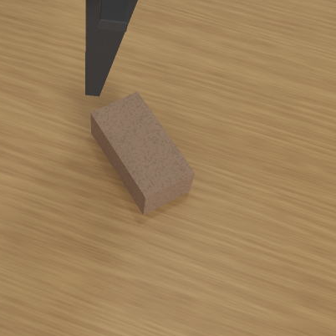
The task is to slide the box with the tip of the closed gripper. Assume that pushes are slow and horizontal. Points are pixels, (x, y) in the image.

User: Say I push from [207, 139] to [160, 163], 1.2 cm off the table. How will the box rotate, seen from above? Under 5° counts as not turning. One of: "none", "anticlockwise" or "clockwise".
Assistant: clockwise

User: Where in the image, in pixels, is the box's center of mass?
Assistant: [140, 151]
